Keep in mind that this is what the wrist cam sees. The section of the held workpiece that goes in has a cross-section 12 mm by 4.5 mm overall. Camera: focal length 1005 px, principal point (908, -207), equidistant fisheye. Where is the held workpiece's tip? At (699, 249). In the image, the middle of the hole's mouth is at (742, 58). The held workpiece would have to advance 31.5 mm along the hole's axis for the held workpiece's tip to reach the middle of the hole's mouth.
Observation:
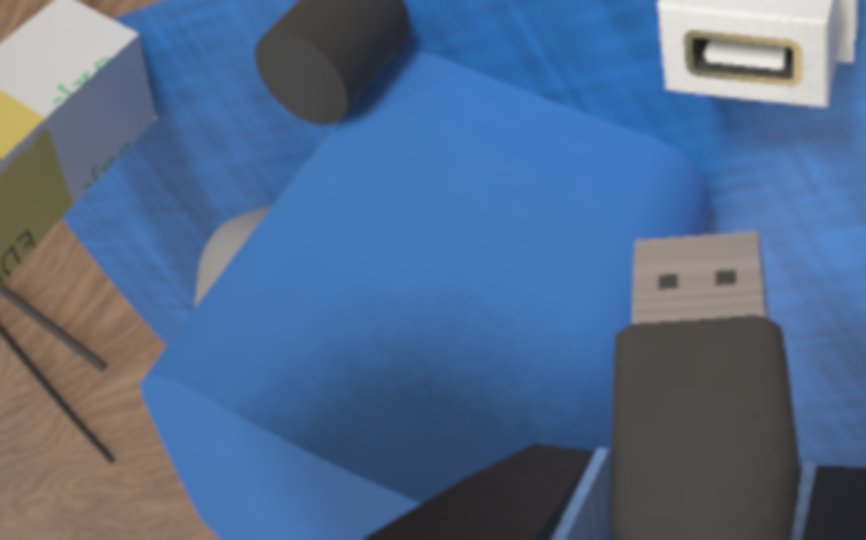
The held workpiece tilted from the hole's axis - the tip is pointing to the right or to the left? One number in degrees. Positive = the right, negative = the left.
-13.7

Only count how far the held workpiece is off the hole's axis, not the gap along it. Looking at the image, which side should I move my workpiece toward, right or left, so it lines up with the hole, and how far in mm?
Left, 2.1 mm

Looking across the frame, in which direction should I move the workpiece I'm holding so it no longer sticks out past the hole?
To the left.

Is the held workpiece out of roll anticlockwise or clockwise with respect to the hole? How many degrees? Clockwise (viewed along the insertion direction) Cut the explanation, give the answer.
anticlockwise, 3.5 degrees

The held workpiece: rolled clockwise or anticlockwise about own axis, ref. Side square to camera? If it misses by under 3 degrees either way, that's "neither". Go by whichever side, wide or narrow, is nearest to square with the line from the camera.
anticlockwise
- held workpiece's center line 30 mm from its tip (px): (711, 526)
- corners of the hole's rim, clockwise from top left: (691, 36), (793, 46), (793, 80), (693, 69)
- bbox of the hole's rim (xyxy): [691, 36, 793, 80]
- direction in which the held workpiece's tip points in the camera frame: [-0.17, -0.39, 0.90]
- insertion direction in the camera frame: [0.06, -0.35, 0.94]
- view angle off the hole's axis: 37.8 degrees
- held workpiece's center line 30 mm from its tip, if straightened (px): (617, 511)
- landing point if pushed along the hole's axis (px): (758, 64)
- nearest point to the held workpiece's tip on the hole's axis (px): (678, 242)
